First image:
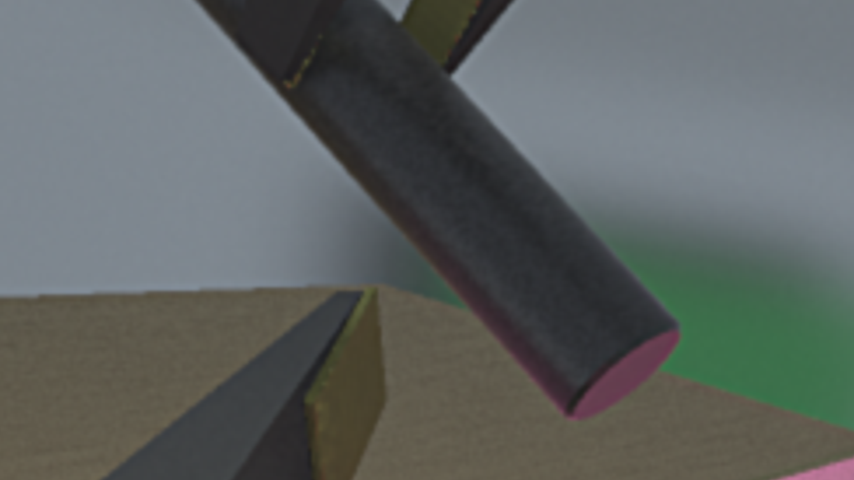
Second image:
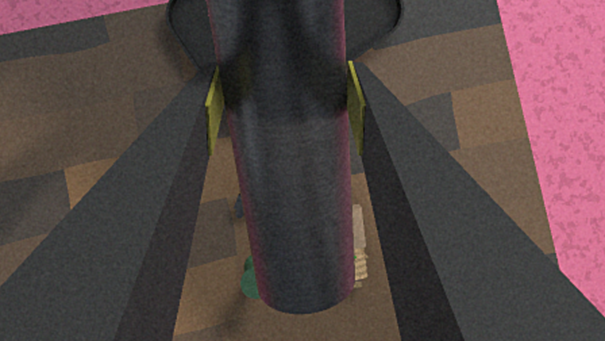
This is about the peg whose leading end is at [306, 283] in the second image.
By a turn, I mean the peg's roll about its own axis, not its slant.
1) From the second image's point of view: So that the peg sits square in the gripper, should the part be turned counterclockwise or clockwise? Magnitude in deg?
Clockwise, 5.8 degrees
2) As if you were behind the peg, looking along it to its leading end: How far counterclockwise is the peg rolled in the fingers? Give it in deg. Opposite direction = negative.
+5.8
